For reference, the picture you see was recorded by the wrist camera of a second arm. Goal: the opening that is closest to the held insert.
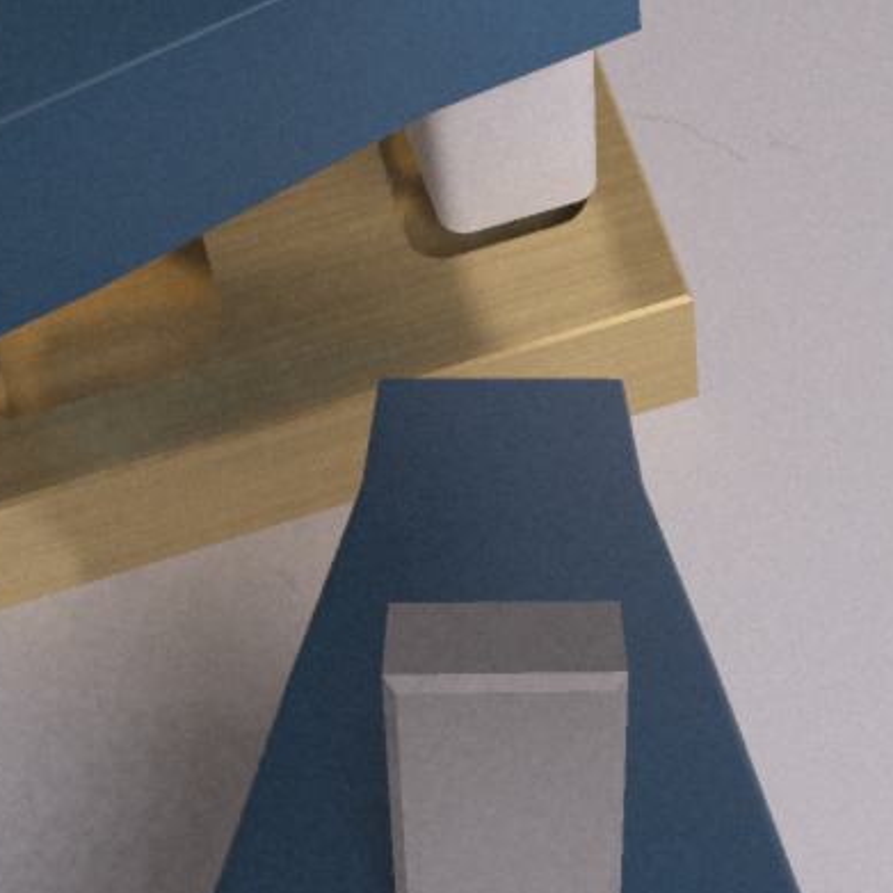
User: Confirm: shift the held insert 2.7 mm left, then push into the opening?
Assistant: Not yet. Tilt the held insert's tail end 3° left, pivoting on its tip. Turn it 2° clockwise, as seen from its tail end. Then make that move, and slide it straight in.
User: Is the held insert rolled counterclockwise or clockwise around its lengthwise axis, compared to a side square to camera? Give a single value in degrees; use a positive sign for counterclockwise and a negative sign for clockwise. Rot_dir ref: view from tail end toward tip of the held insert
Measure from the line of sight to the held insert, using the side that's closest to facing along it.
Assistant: 13
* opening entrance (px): (481, 165)
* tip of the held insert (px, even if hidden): (500, 153)
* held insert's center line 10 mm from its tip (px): (494, 102)
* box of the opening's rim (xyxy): [370, 70, 595, 265]
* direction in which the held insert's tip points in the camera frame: [-0.02, 0.34, 0.94]
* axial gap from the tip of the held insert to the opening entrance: 1.0 mm
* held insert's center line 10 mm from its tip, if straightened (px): (489, 101)
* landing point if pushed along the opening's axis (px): (501, 158)
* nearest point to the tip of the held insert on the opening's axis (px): (480, 161)
